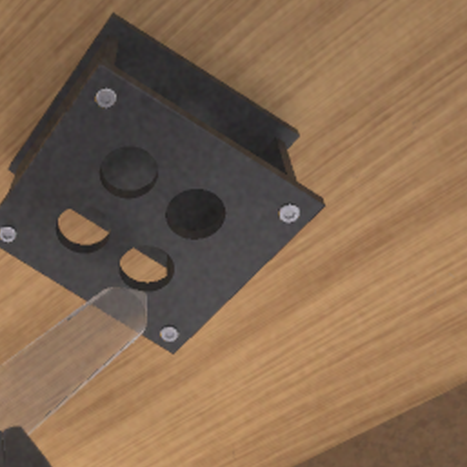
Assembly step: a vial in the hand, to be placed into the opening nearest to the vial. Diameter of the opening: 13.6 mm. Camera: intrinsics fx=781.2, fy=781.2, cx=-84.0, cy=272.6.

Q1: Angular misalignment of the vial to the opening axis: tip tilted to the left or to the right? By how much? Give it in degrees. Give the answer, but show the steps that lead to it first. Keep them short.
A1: Tip at [140, 297]
50 mm back along its center line: [30, 386]
If it were straight, that would be at [132, 445]
The difference has a component of 104.8 px to the left
At about 5.55 px/mm, that's 104.8 / 5.55 = 18.9 mm
Its tail end leans asin(18.9 / 50) = 22° that way, so its tip points to the right
So: Right, 22 deg
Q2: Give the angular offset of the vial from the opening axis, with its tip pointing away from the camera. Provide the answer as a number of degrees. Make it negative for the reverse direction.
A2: 10
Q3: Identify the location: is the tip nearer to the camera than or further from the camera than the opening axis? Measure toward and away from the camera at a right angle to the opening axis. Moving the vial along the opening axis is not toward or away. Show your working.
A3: Tip at [140, 297], opening at [146, 269]
Gap along the axis ≈ 17.5 mm
Pushed straight in, it lands at [142, 259]
Its miss has a component of 9.3 px nearer to the camera
Scale that way ≈ 3.42 px/mm
Offset = 9.3 / 3.42 = 2.7 mm
So: Nearer
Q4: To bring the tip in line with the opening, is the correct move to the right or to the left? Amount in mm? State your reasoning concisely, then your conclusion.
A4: Tip at [140, 297], opening at [146, 269]
Gap along the axis ≈ 17.5 mm
Pushed straight in, it lands at [142, 259]
Its miss has a component of 3.8 px to the left
Scale that way ≈ 4.13 px/mm
Offset = 3.8 / 4.13 = 0.9 mm
So: Right, 0.9 mm
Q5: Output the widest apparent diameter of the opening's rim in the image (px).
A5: 56 px
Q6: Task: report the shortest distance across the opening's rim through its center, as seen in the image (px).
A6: 46 px
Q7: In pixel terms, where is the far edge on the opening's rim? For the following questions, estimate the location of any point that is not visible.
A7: [145, 291]
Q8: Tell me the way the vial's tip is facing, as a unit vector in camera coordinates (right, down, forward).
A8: [0.62, -0.31, 0.72]
